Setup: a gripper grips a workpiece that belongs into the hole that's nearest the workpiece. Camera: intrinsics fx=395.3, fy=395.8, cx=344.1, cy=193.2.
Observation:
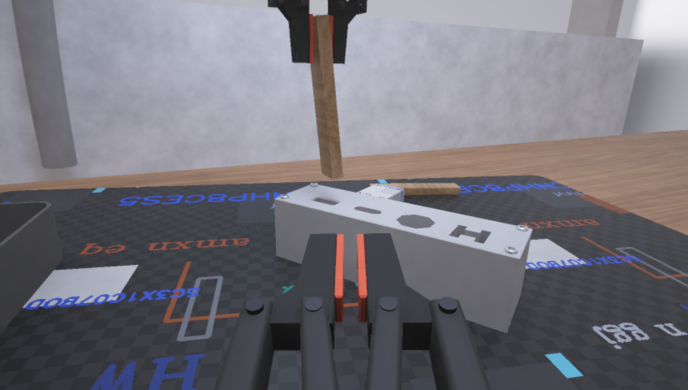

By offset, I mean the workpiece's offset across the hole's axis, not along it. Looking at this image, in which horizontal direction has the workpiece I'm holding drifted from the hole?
To the right.
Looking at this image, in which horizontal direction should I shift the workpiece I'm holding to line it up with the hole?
To the left.
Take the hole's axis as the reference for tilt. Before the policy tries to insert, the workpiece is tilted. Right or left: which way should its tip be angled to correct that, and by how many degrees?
Left, 6 degrees
